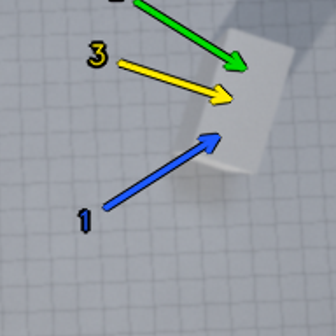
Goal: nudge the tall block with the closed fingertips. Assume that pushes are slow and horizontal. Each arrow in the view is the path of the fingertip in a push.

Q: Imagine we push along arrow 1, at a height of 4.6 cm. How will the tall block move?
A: It slides, and turns counterclockwise by about 15° (seen from above).
